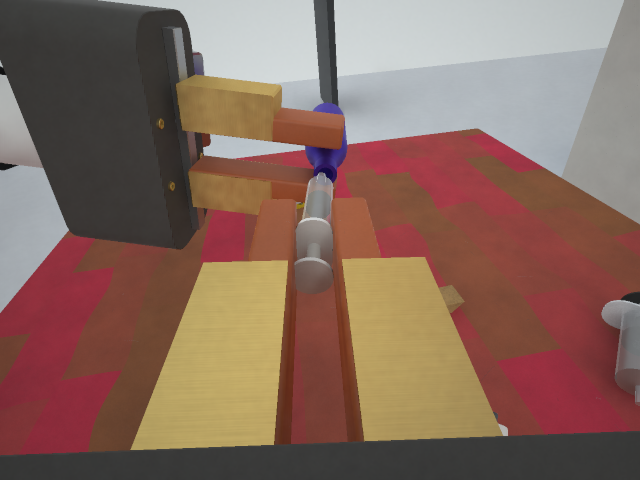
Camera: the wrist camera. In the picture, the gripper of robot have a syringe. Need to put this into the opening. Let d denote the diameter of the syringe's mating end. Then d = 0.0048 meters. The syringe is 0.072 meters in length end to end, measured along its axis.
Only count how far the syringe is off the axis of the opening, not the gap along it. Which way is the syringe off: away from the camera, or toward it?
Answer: toward
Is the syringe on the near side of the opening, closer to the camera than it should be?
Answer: Yes
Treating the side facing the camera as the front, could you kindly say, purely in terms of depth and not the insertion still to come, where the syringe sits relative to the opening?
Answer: In front of it
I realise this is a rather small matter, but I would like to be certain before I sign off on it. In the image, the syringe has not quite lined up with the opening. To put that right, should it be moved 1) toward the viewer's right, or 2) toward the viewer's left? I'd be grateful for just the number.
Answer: 1
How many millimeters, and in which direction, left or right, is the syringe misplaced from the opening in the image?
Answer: 2 mm, left
